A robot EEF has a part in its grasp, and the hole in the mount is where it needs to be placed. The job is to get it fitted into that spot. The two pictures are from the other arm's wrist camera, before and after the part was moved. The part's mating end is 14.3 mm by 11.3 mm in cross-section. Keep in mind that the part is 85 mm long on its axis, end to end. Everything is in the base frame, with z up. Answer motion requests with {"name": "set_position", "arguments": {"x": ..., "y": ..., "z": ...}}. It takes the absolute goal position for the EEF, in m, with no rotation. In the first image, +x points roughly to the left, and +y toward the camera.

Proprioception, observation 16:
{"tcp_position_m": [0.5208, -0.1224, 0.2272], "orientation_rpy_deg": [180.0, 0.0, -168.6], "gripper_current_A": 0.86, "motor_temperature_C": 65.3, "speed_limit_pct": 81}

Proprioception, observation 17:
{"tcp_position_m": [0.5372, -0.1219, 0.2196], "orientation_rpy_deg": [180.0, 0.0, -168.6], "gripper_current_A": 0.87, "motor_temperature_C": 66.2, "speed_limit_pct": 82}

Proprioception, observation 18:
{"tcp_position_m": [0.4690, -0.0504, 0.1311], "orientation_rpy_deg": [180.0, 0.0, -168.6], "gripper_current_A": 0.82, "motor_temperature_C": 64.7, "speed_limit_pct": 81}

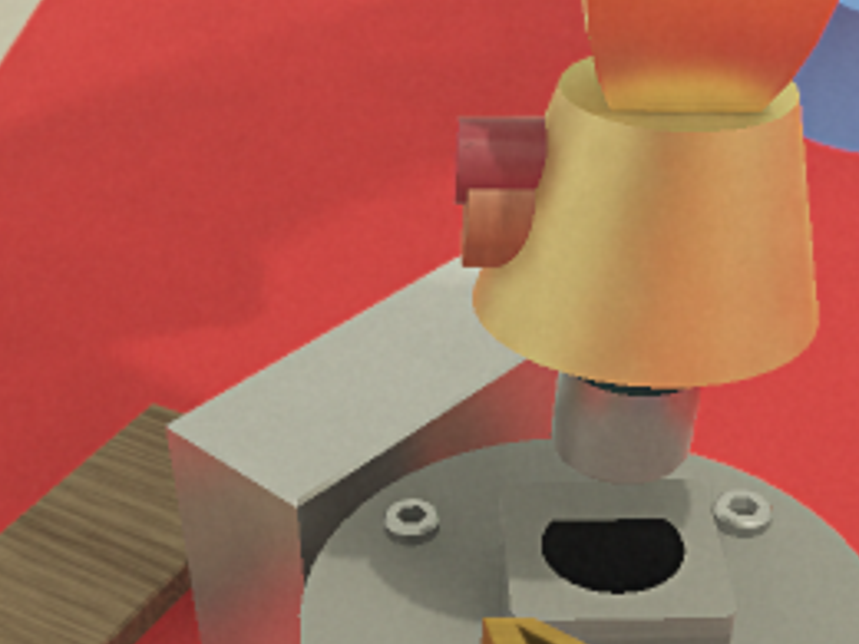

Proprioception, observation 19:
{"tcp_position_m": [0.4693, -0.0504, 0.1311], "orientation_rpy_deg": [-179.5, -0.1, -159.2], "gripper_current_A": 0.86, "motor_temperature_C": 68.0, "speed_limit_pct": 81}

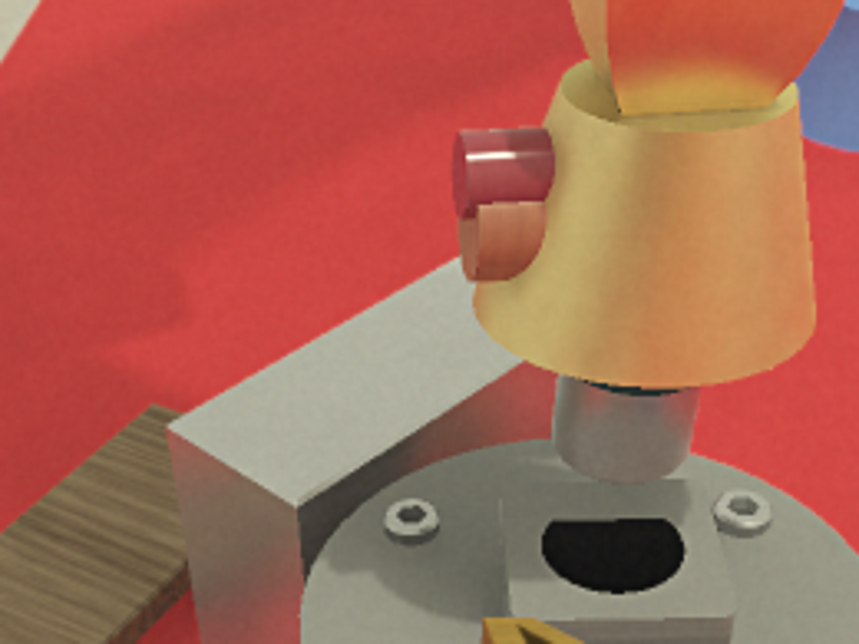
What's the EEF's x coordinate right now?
0.4693
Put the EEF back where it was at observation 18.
{"name": "set_position", "arguments": {"x": 0.4690, "y": -0.0504, "z": 0.1311}}
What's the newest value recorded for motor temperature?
68.0 C
